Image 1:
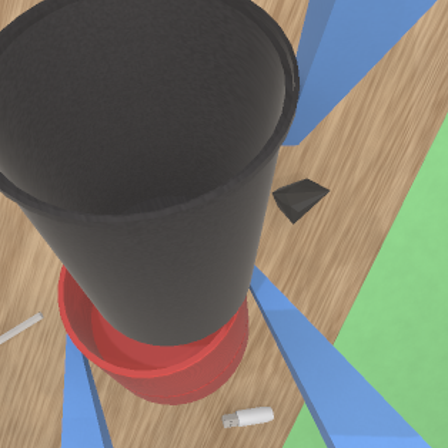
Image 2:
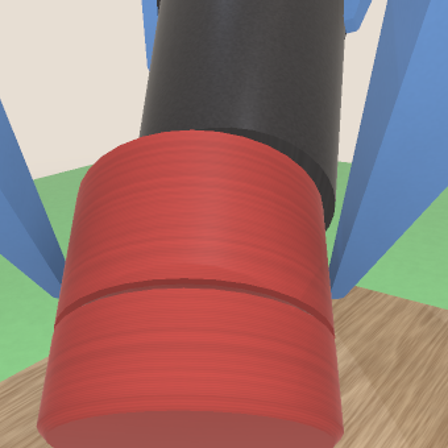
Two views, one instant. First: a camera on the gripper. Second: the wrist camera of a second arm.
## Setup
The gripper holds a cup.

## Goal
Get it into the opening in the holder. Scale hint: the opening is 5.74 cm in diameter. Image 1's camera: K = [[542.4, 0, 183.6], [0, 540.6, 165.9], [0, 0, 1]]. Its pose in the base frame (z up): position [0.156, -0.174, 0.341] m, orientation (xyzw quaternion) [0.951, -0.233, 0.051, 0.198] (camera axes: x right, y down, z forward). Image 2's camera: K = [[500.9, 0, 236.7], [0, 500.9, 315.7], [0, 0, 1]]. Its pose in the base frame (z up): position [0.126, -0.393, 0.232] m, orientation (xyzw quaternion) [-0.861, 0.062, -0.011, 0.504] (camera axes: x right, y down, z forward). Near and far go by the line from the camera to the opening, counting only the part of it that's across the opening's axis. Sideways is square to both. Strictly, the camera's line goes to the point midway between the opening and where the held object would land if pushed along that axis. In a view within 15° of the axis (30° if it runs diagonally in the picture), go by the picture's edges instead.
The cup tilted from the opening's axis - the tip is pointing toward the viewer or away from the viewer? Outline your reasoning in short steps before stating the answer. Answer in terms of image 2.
Tip at [232, 208]
50 mm back along its center line: [246, 82]
If it were straight, that would be at [233, 76]
The difference has a component of 5.1 px away from the viewer
At about 2.84 px/mm, that's 5.1 / 2.84 = 1.8 mm
Its back end leans asin(1.8 / 50) = 2° that way, so its tip points toward the viewer
Answer: Toward
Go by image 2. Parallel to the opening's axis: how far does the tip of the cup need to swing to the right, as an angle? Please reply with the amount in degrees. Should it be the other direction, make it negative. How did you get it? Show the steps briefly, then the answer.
Tip at [232, 208]
50 mm back along its center line: [246, 82]
If it were straight, that would be at [233, 76]
The difference has a component of 13.1 px to the right
At about 3.28 px/mm, that's 13.1 / 3.28 = 4.0 mm
Its back end leans asin(4.0 / 50) = 5° that way, so its tip points to the left
Answer: 5
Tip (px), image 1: [169, 264]
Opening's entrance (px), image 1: [149, 278]
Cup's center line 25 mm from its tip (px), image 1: [161, 225]
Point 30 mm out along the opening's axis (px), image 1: [129, 240]
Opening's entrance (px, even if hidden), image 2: [201, 221]
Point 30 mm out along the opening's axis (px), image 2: [205, 134]
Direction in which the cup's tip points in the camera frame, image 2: [-0.08, 0.88, -0.47]
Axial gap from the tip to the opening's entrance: 4.0 mm
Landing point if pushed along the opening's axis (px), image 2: [232, 221]
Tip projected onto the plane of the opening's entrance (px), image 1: [171, 268]
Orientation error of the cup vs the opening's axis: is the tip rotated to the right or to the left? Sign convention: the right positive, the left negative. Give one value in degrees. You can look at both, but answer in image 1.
-5
